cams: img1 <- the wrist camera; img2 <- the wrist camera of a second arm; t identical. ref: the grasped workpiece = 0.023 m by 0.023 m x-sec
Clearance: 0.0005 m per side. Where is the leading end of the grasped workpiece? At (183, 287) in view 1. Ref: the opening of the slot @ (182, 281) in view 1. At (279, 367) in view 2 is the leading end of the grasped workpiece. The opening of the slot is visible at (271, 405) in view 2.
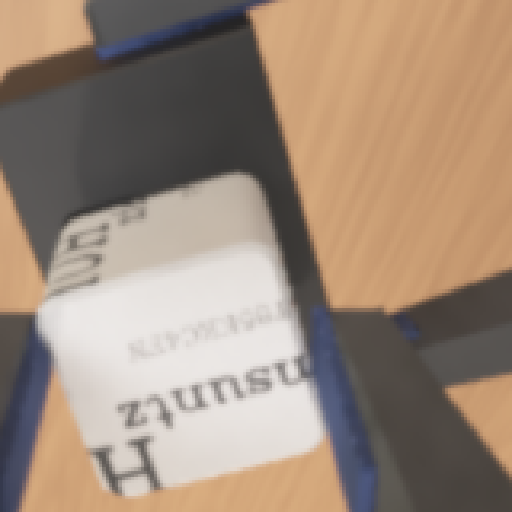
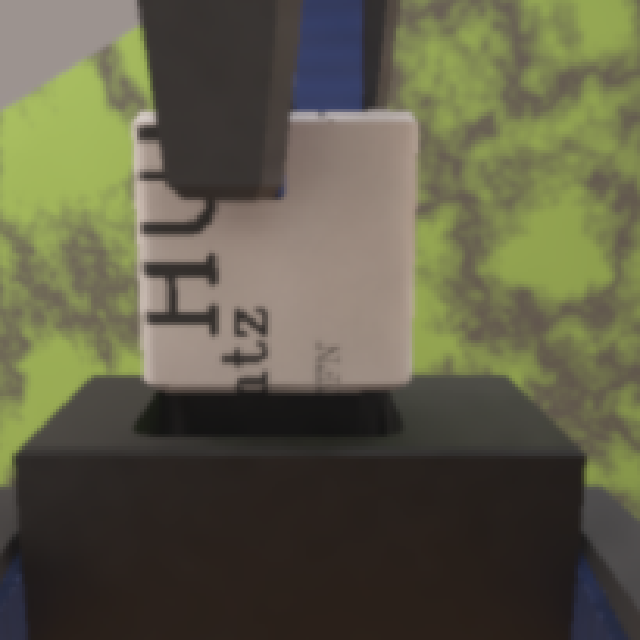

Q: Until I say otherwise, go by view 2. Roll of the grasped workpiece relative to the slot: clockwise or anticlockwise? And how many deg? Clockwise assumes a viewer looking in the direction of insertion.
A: 0°
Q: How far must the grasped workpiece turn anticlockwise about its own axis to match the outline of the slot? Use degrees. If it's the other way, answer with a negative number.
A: 0
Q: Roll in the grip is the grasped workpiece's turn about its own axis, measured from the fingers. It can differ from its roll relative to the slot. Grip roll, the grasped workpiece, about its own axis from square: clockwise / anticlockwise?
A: Anticlockwise
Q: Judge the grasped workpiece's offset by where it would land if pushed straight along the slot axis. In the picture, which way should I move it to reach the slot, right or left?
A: left
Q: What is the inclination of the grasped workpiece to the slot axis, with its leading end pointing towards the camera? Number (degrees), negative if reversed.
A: 0
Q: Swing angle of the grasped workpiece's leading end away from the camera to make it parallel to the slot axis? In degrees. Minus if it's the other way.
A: 0
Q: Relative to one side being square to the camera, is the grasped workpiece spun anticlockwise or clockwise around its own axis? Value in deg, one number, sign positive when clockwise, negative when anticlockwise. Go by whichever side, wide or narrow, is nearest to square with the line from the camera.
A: 1
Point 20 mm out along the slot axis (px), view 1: (183, 358)
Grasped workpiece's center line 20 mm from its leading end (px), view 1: (185, 368)
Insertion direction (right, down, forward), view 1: [0.00, -0.41, 0.91]
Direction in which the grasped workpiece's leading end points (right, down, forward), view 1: [0.00, -0.41, 0.91]
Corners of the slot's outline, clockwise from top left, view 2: (163, 380), (385, 380), (408, 437), (126, 437)
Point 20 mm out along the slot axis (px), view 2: (269, 190)
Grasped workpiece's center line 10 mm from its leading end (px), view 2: (278, 259)
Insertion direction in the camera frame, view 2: [0.00, 0.96, 0.27]
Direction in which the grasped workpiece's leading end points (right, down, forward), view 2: [0.00, 0.96, 0.27]
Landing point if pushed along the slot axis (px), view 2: (279, 406)
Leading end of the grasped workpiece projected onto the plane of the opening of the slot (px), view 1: (183, 274)
